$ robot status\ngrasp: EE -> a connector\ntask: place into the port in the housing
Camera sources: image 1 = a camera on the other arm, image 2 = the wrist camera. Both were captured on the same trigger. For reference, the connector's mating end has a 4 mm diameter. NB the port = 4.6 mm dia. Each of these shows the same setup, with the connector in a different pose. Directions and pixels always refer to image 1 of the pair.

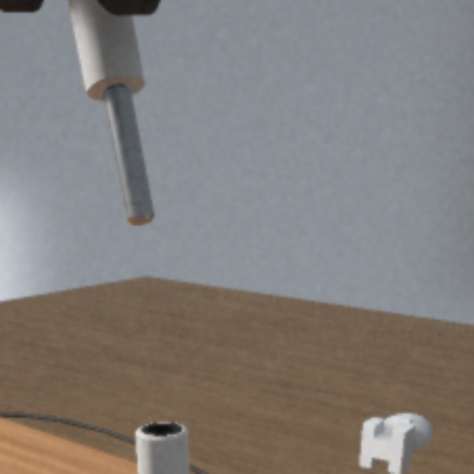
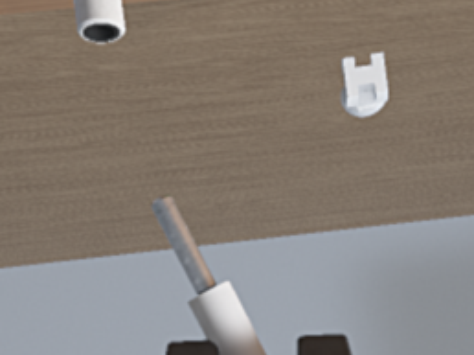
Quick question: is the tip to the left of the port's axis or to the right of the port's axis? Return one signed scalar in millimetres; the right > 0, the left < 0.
-1.6
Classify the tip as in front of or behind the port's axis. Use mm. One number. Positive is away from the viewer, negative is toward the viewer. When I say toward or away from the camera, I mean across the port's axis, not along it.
6.4
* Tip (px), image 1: (141, 222)
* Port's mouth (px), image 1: (161, 429)
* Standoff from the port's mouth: 28.4 mm

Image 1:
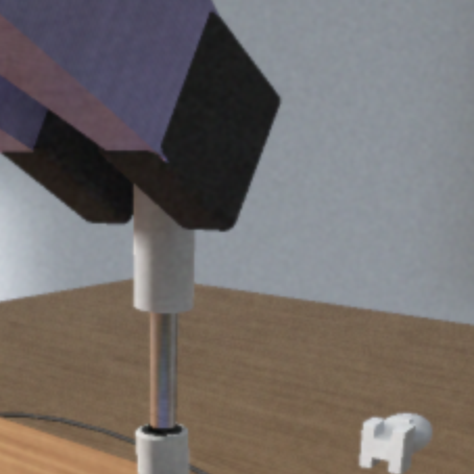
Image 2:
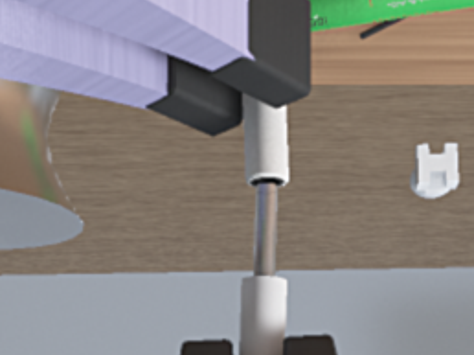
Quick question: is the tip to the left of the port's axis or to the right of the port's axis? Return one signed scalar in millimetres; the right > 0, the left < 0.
0.2
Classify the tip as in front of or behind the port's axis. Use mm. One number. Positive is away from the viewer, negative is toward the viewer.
0.1
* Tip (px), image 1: (163, 427)
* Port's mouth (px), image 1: (161, 429)
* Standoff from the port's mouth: 0.2 mm

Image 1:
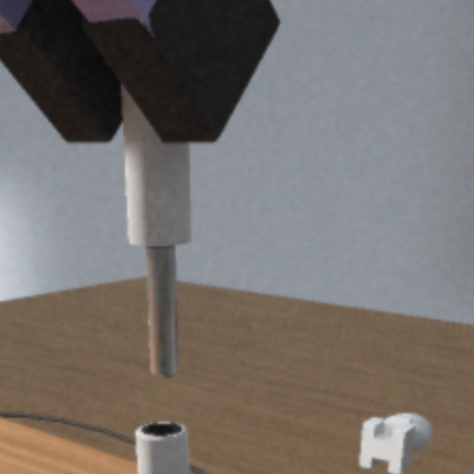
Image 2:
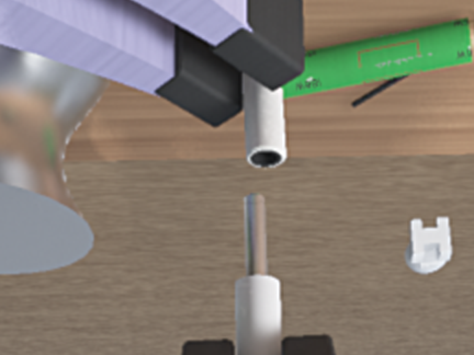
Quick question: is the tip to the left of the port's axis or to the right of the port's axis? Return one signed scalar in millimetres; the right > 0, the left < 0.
0.8
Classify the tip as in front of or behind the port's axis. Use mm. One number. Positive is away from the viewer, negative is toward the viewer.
-3.1
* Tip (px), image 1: (165, 375)
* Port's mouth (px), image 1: (161, 429)
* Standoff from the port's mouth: 9.0 mm

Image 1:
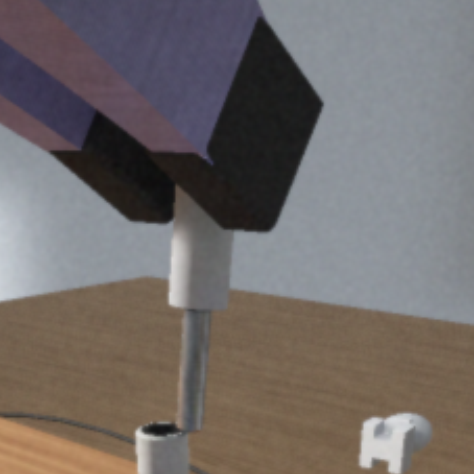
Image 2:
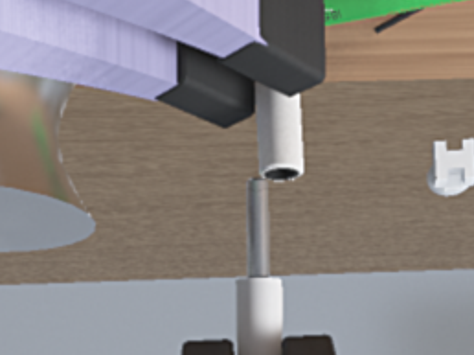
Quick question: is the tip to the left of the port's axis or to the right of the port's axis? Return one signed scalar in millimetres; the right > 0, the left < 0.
4.1
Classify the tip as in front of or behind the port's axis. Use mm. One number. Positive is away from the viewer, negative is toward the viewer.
-2.1
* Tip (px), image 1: (189, 430)
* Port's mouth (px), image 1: (161, 429)
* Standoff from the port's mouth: 0.3 mm

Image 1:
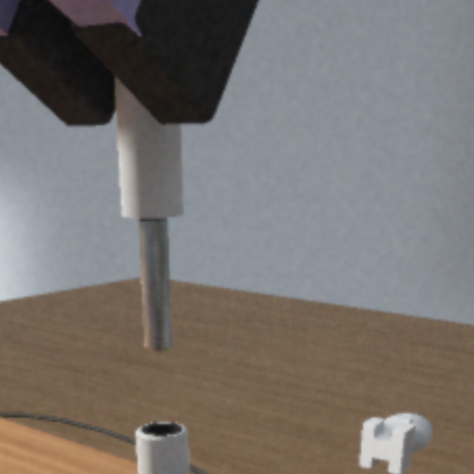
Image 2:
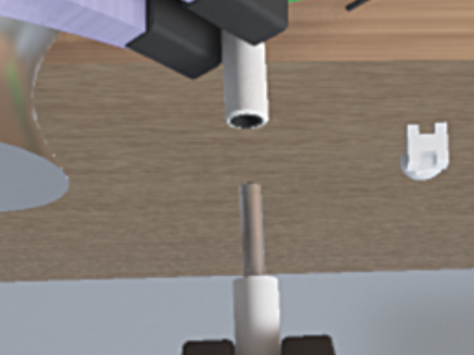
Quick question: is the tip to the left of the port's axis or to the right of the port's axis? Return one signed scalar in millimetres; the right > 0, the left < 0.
0.0
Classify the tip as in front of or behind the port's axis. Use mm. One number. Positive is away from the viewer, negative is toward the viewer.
0.0
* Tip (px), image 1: (158, 349)
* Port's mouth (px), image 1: (161, 429)
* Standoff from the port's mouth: 11.9 mm
